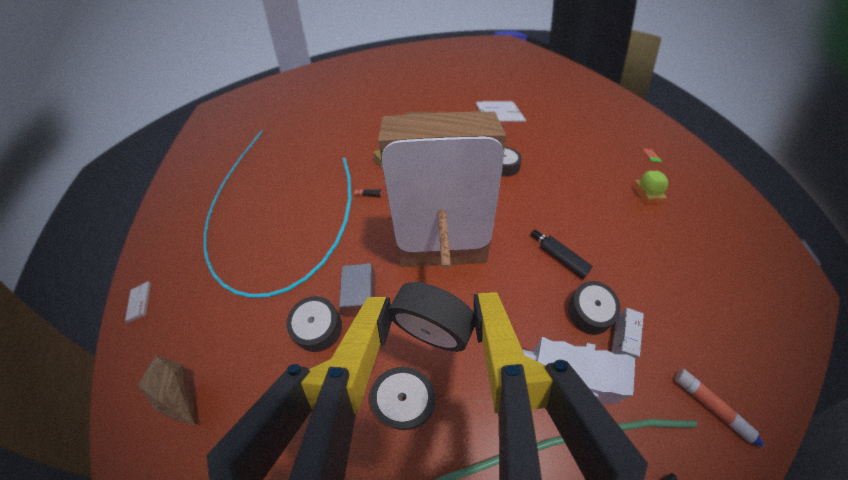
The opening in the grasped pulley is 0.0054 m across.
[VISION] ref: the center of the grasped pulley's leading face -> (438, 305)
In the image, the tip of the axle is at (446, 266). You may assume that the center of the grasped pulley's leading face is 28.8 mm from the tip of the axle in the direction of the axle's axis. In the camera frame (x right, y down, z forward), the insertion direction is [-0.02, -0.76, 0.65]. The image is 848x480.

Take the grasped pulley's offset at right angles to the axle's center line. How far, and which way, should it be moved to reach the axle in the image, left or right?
5 mm right

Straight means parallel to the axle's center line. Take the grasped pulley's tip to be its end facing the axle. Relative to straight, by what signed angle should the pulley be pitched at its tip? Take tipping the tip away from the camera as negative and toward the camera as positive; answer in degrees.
-3°

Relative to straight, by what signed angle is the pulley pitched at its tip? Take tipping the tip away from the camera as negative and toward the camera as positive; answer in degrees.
+3°

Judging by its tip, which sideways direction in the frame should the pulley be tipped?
Left

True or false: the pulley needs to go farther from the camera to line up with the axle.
True

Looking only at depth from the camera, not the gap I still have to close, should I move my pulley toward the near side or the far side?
Toward the far side.

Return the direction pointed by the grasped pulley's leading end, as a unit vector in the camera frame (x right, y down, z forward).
[0.43, -0.74, 0.52]

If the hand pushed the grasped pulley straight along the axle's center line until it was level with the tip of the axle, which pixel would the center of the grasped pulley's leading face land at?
(435, 256)

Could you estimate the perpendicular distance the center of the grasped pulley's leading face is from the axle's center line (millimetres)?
11 mm
